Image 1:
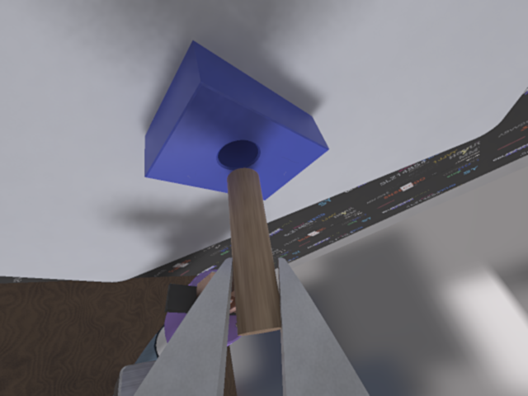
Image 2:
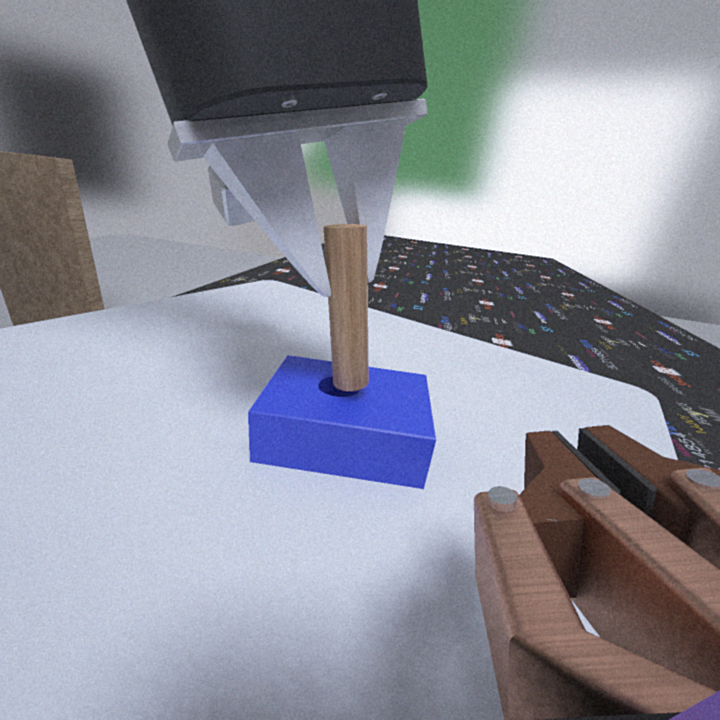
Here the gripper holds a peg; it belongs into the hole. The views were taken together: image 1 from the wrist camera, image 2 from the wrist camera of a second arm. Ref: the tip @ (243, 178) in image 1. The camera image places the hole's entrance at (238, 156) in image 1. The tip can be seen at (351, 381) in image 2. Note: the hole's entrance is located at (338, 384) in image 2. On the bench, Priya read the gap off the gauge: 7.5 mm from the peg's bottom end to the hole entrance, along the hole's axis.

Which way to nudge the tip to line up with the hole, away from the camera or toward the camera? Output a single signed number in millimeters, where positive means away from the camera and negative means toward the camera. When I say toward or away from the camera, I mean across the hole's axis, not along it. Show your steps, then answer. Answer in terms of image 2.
Image 2: tip at (351, 381), hole at (338, 384)
Image 1: tip at (243, 178), hole at (238, 156)
Let g be the gap along the axis, d the offset away from image 2's camera, and s the offset to the right in image 2
s ≈ 6.0 mm
In image 2 it looks 2.1 mm out along the axis: 0.87 g + 0.5 d - 0.01 s = 2.1
In image 1 it looks 12.4 mm out along the axis: 0.77 g - 0.49 d + 0.4 s = 12.4
Solving: g = 7.5 mm, d = -8.7 mm
Answer: 8.7
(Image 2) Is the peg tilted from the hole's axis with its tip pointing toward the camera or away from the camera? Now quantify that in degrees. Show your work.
If it were straight, the peg would be seen about 61° from end-on
It's seen about 61° from end-on
Its rear end leans 61 - 61 = 0°
Answer: 0°
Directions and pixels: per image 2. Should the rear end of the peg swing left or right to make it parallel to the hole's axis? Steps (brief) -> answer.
Tip at (351, 381)
50 mm back along its center line: (347, 281)
If it were straight, that would be at (362, 282)
The difference has a component of 14.7 px left
At about 2.3 px/mm, that's 14.7 / 2.3 = 6.4 mm
Its rear end leans asin(6.4 / 50) = 7° that way, so its tip points right
Answer: right
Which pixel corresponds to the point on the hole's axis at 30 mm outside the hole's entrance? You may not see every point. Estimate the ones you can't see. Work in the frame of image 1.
(251, 205)
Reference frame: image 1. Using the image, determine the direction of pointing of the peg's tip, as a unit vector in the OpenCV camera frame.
[-0.14, -0.81, 0.56]
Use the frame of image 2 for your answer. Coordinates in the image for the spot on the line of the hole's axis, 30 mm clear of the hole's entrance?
(343, 332)
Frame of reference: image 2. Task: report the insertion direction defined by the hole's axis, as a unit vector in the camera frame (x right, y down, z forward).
[-0.11, 0.89, 0.43]
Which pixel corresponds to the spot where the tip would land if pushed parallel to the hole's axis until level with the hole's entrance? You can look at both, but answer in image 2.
(349, 394)
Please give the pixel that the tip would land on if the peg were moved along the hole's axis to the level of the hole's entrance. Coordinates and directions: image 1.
(240, 168)
